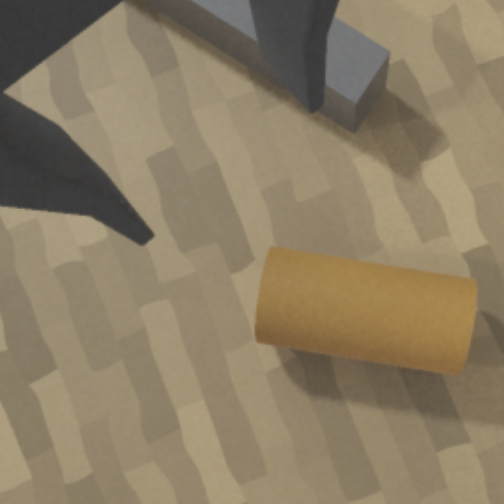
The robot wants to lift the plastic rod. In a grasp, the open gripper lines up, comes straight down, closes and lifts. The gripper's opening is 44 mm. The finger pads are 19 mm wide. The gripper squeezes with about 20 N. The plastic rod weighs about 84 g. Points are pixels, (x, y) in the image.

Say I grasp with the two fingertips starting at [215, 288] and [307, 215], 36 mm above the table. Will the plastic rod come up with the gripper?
No
